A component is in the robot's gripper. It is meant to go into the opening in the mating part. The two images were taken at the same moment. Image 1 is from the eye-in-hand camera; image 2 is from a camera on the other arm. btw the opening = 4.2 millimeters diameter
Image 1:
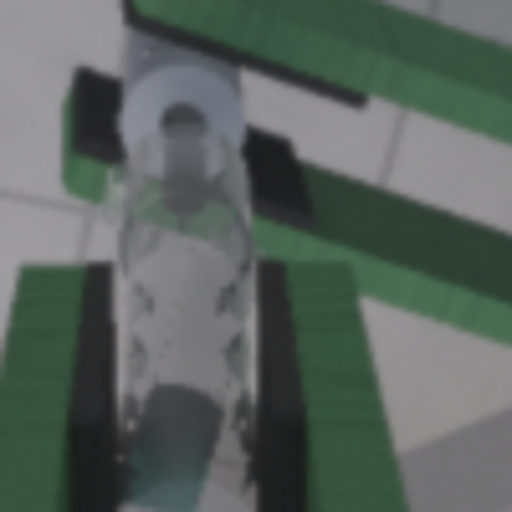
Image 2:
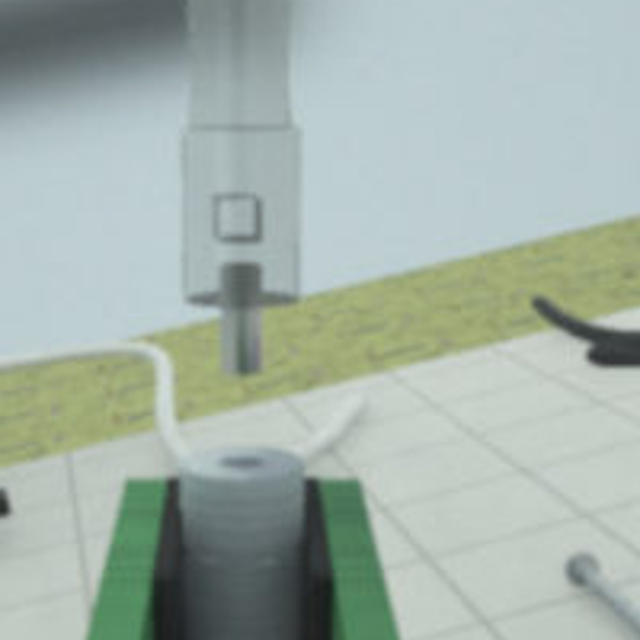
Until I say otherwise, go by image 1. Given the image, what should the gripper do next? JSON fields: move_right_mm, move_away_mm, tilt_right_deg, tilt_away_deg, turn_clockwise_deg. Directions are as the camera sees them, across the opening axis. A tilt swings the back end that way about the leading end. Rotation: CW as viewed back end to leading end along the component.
{"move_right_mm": -0.1, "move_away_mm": 0.0, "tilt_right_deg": 0, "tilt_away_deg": 0, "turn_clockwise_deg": 0}
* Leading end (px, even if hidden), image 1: [184, 156]
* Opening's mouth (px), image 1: [183, 125]
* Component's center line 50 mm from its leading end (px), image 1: [187, 423]
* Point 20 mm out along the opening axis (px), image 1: [183, 205]
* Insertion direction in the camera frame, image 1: [0.00, -0.27, 0.96]
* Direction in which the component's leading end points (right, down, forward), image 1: [0.00, -0.27, 0.96]
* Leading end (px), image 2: [241, 371]
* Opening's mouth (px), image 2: [242, 461]
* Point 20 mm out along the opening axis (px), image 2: [240, 238]
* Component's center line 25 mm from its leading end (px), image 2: [240, 82]
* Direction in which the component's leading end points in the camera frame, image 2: [0.01, 0.98, 0.18]
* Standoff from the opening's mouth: 8.3 mm
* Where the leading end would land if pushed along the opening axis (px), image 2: [242, 461]
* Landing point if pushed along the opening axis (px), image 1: [183, 125]
